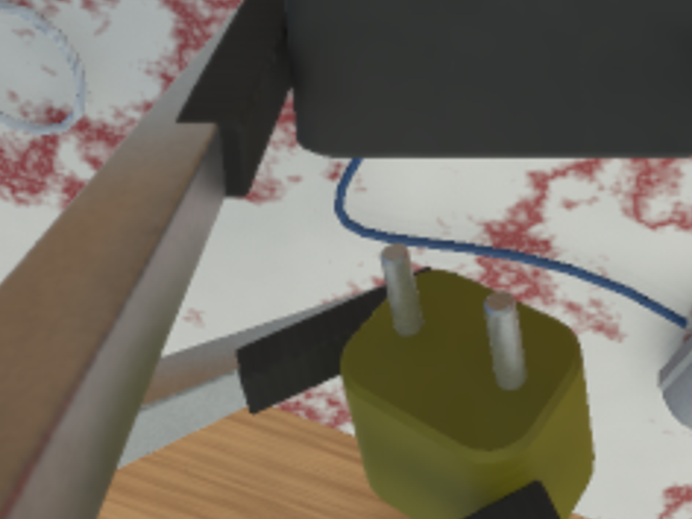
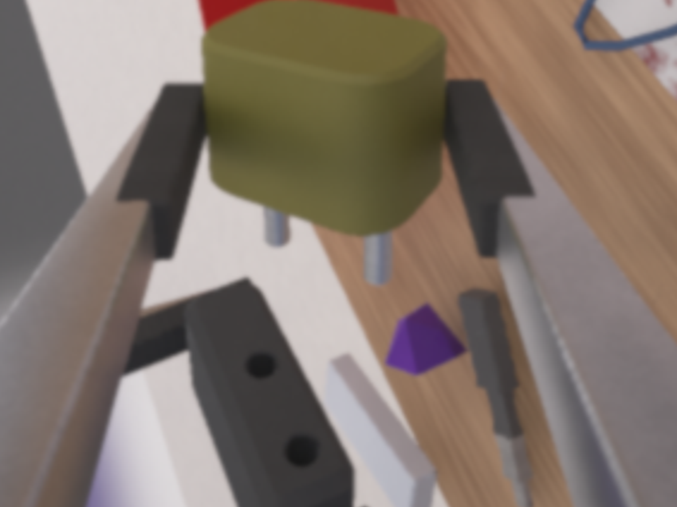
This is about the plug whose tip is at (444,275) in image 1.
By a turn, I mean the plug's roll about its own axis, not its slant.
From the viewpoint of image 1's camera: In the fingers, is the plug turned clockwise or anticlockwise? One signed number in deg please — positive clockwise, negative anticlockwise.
-31
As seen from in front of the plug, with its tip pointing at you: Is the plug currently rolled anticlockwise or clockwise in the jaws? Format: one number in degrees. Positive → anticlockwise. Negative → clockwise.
+31
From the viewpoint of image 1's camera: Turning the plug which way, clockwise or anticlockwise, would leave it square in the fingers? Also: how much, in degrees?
clockwise, 31 deg
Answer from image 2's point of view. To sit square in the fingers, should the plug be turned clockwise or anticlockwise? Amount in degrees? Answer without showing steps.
anticlockwise, 31 deg
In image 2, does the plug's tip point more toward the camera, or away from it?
away
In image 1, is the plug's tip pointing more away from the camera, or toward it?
toward
